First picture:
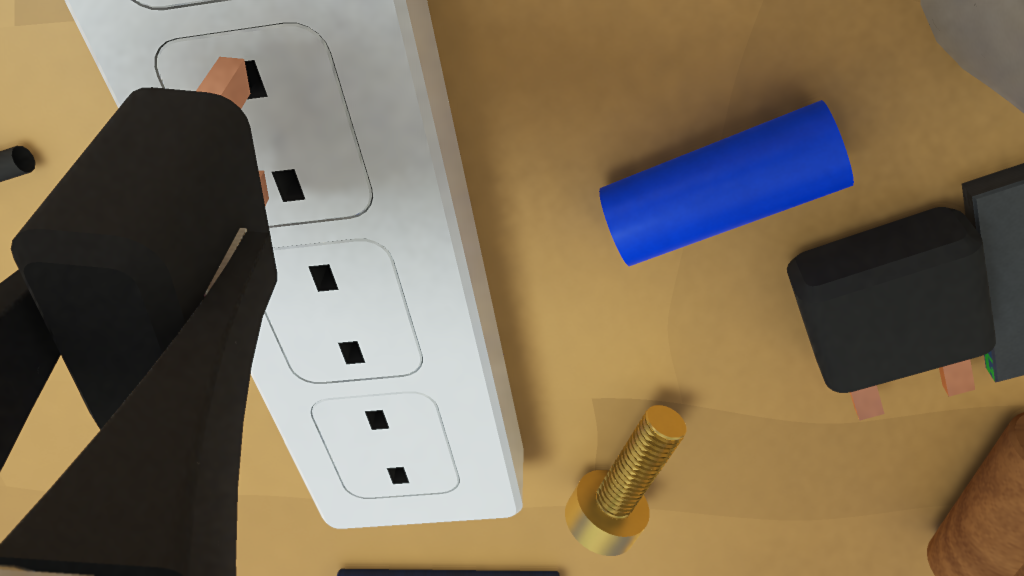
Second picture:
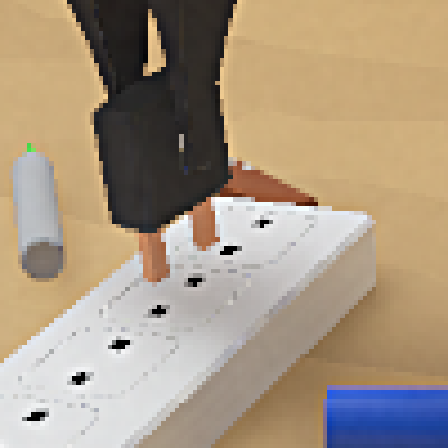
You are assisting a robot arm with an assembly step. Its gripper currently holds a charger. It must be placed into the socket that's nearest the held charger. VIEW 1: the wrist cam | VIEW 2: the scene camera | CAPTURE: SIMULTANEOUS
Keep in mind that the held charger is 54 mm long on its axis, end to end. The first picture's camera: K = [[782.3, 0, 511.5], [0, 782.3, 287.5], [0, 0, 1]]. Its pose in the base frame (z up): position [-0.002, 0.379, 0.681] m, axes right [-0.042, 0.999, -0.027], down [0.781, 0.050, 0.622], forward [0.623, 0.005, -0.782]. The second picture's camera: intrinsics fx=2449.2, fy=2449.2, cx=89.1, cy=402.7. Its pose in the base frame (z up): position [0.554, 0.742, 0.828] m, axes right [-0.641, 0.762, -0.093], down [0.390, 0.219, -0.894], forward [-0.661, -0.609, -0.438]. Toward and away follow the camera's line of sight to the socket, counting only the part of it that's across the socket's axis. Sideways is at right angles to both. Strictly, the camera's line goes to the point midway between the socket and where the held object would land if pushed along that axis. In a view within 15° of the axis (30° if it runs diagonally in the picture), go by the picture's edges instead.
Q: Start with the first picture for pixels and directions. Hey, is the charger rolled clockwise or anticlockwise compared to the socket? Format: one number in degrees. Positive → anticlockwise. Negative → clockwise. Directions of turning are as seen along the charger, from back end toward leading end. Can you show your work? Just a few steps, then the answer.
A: Across its leading end, its midline runs from [235, 130] to [258, 132]
Matched to the socket, that would run from [236, 132] to [257, 129]
So it's rolled about 13° clockwise
Answer: -13
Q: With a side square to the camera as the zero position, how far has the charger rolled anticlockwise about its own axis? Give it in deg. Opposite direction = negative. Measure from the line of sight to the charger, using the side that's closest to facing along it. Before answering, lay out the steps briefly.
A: Across its leading end, its midline runs from [235, 130] to [258, 132]
Square to the camera, that would run from [236, 125] to [257, 137]
So it's rolled about 31° anticlockwise
Answer: +31
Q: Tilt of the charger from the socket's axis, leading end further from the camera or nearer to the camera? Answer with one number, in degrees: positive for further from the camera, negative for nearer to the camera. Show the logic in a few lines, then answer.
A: If it were straight, the charger would be seen about 33° from end-on
It's seen about 38° from end-on
Its back end leans 38 - 33 = 5° further from the camera, so its leading end points nearer to the camera
Answer: -5
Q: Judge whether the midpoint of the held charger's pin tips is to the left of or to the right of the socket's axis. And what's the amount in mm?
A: left, 3.7 mm
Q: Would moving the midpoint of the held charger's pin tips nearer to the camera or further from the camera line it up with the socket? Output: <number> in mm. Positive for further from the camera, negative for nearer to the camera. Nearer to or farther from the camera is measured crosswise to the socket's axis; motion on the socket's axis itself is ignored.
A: +3.6
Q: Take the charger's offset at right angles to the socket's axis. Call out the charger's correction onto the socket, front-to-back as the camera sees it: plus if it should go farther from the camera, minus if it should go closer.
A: +3.6 mm
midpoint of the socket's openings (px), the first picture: [269, 135]
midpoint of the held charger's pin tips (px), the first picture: [246, 131]
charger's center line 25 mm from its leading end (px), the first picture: [197, 220]
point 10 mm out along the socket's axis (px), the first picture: [254, 161]
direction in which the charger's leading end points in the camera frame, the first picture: [0.06, -0.69, 0.72]
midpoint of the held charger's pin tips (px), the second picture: [182, 262]
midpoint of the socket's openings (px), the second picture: [176, 295]
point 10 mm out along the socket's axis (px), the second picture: [174, 263]
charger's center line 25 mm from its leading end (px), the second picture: [169, 182]
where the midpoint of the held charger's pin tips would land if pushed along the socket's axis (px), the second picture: [184, 288]
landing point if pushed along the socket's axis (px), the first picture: [259, 110]
